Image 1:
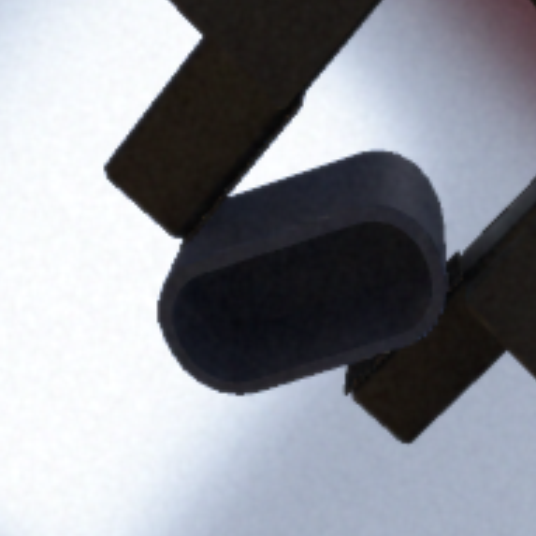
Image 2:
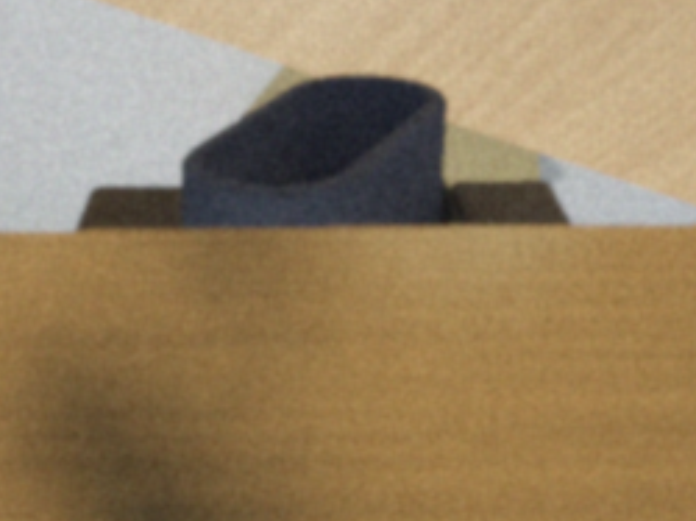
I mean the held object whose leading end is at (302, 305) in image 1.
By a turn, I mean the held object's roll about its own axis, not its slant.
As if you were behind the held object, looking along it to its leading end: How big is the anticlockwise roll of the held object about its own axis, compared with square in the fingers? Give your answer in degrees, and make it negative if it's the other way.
27
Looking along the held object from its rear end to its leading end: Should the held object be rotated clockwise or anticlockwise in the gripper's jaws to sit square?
clockwise
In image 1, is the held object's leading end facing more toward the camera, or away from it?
toward
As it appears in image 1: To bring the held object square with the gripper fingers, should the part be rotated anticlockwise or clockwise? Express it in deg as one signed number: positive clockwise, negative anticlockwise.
-27
